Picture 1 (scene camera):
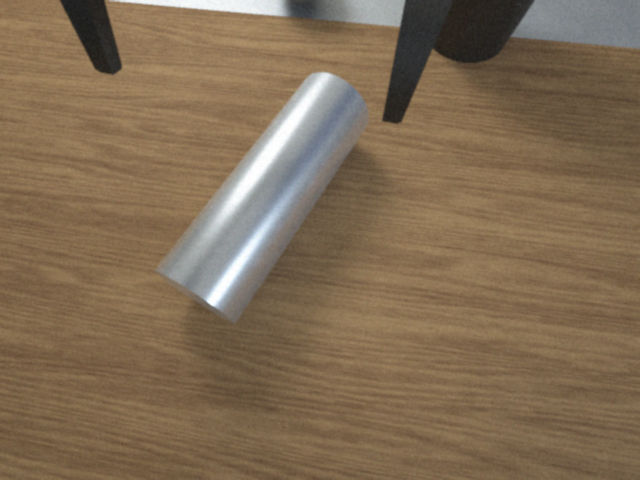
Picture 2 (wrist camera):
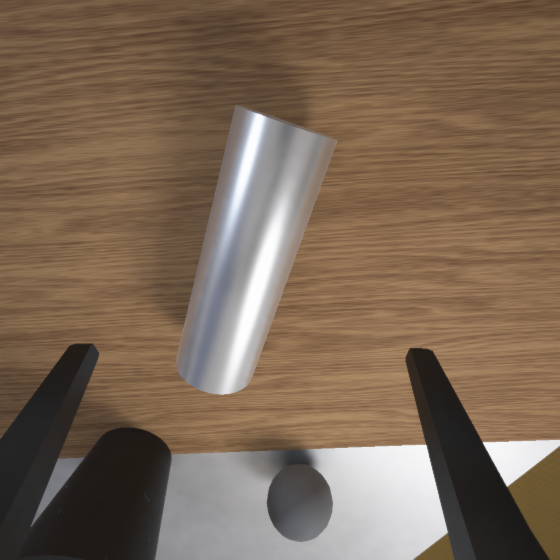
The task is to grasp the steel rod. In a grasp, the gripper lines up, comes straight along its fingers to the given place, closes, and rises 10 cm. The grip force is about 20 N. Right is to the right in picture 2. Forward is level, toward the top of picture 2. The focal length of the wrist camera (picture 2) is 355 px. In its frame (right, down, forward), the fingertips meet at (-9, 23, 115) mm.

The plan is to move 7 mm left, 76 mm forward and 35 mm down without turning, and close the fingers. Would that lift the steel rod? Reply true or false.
false

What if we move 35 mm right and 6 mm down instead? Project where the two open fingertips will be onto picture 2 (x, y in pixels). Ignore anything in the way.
(207, 338) and (507, 343)

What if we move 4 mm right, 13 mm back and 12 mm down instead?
(130, 357) and (403, 361)

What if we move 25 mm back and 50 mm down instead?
(157, 328) and (366, 331)
